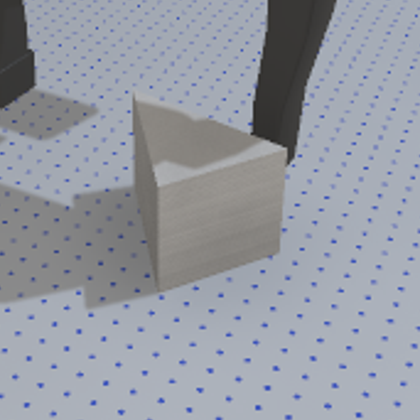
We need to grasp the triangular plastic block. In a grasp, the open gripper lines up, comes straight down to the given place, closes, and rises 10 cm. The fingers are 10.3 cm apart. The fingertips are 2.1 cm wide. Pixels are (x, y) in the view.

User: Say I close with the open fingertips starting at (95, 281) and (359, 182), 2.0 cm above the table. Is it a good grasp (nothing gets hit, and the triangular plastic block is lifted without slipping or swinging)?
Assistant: Yes.
